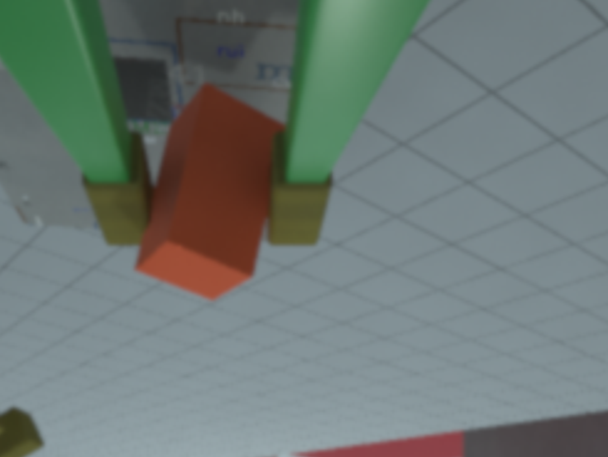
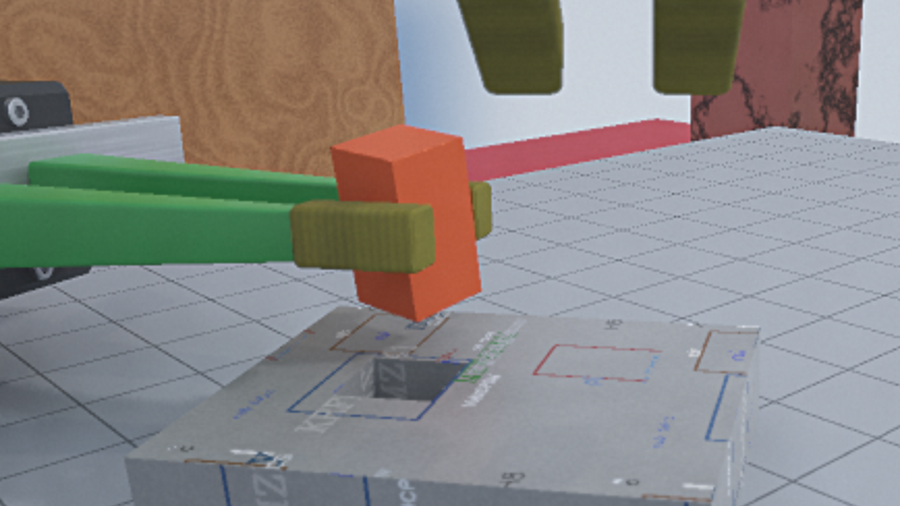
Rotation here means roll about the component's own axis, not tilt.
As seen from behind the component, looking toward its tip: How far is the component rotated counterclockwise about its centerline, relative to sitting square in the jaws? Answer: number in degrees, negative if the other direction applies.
-28
